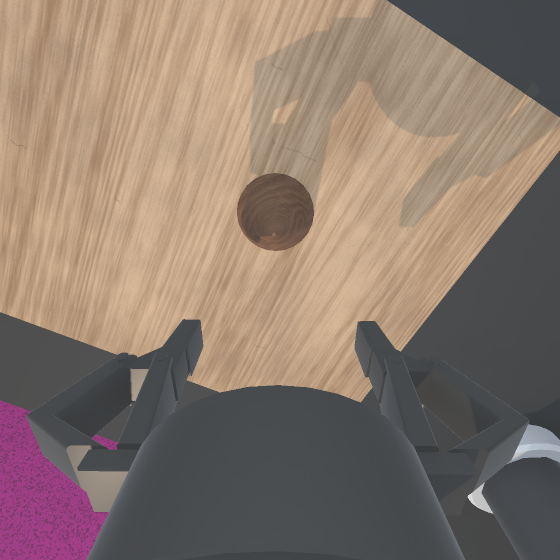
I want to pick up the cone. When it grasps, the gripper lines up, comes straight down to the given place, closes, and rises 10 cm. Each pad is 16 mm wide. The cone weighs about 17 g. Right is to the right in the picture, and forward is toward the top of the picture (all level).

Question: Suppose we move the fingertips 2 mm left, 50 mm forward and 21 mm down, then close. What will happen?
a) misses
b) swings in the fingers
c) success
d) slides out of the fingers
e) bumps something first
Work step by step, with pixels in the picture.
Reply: Open fingertips: (198, 224) and (352, 226)
Their height above the table: 32 mm
Way in: clear.
The fingers overlap it by 17 mm from their tips.
Width at the pads: 15 mm
Once gripped, the pads press on it about 25° from head-on.
Weight: about 17 g
Center of mass: (275, 218), 0 mm horizontally from the middle of where it's gripped
The pads can hold that.
Answer: c

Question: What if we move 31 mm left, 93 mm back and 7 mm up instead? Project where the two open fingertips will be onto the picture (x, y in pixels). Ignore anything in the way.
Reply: (164, 470) and (292, 472)

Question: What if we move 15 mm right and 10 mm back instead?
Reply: (233, 349) and (382, 351)

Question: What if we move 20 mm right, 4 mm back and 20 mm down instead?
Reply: (247, 318) and (382, 320)

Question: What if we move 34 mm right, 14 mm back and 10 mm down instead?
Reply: (270, 344) and (409, 345)

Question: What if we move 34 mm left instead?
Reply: (133, 333) and (287, 334)

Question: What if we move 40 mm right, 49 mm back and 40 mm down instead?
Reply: (282, 360) and (393, 361)

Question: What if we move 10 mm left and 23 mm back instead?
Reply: (187, 370) and (331, 371)

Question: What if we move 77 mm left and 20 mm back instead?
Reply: (61, 365) and (206, 366)
